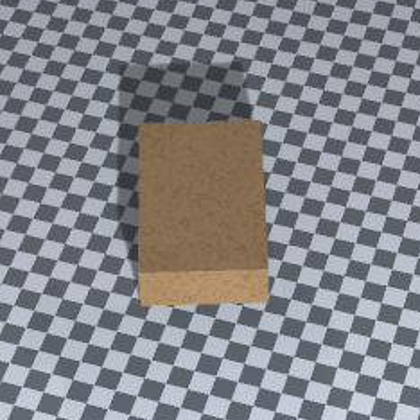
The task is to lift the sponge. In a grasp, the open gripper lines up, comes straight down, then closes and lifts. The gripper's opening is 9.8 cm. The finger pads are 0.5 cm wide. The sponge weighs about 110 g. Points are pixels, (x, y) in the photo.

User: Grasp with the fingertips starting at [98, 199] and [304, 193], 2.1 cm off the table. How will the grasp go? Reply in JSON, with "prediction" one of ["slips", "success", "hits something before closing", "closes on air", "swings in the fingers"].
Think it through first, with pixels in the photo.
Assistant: Way in: clear.
The fingers overlap it by 0.5 cm from their tips.
Width at the pads: 5.8 cm
Once gripped, the pads press on it head-on.
Weight: about 110 g
Center of mass: [202, 210], 0.2 cm horizontally from the middle of where it's gripped
The pads can hold that.
Answer: {"prediction": "success"}
